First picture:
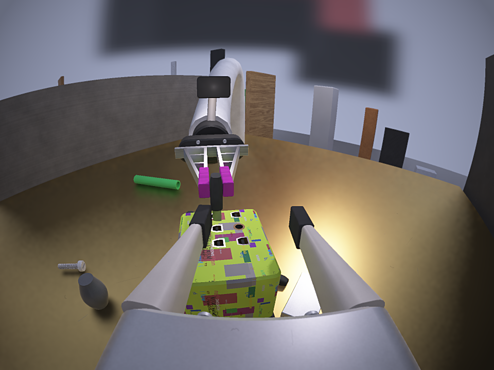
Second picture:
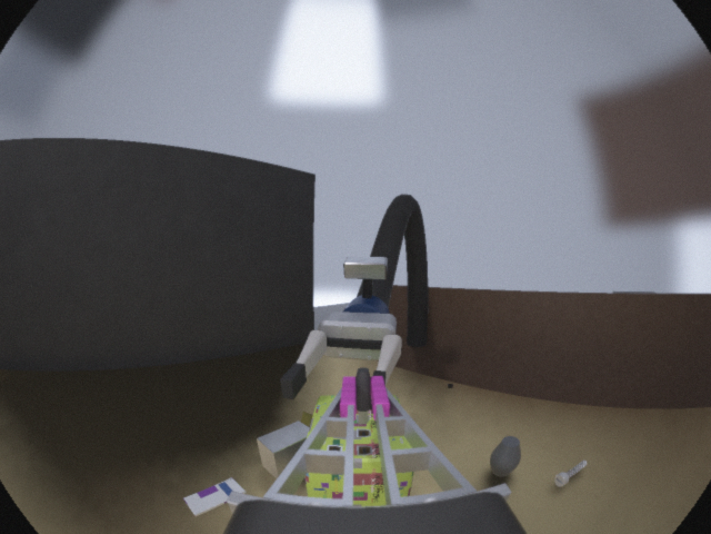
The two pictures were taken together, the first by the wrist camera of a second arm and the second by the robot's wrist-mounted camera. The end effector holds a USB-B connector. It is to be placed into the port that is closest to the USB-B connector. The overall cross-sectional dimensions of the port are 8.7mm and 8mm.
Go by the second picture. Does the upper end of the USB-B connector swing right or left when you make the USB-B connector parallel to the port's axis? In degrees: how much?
Right, 1°
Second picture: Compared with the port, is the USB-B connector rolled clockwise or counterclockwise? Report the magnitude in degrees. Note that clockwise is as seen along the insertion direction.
Unclear from this view: somewhere between 16° clockwise and 27° counterclockwise. I'd look again from closer, or from another side.
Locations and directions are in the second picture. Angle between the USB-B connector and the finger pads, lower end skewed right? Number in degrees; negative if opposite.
1
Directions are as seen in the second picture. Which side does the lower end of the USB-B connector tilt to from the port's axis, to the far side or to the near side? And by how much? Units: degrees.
Near side, 4°
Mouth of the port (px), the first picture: (216, 228)
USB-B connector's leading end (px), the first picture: (216, 218)
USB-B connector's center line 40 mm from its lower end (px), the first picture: (215, 177)
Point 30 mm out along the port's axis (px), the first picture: (215, 198)
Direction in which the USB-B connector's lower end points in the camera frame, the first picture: [-0.05, 0.88, 0.47]
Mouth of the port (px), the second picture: (363, 433)
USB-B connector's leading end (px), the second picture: (363, 421)
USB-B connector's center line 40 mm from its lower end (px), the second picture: (363, 372)
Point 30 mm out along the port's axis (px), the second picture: (364, 400)
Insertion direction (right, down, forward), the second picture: [0.00, 1.00, 0.00]
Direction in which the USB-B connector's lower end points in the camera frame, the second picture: [0.01, 1.00, -0.06]
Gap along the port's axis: 10.7 mm
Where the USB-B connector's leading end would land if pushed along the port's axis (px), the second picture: (363, 432)
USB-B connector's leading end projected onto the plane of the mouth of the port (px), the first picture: (217, 228)
